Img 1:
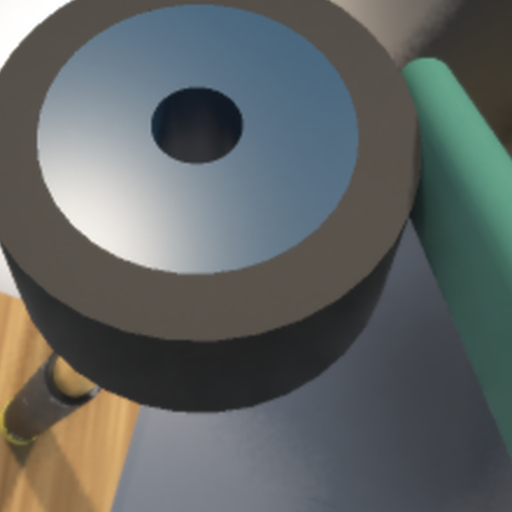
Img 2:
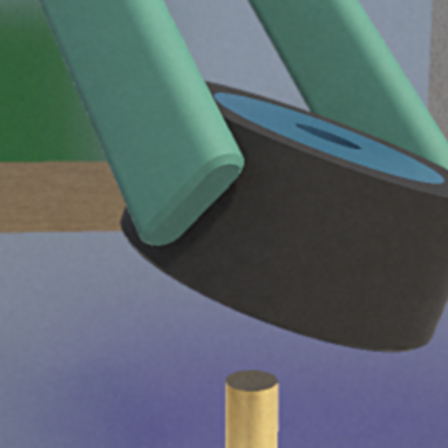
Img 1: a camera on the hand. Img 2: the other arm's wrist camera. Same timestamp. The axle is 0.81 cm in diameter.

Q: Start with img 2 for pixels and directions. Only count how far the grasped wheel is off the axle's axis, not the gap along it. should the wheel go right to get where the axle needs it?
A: no
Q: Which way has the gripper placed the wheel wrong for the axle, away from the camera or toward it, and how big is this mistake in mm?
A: Toward the camera, 9.2 mm.
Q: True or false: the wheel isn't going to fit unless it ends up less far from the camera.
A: False
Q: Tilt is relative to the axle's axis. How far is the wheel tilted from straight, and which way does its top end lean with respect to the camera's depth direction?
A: 3.9 degrees, top end away from the camera
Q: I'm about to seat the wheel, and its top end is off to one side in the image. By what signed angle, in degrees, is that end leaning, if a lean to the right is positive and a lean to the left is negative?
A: 19.7°
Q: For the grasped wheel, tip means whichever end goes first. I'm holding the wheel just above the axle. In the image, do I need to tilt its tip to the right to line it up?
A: Yes
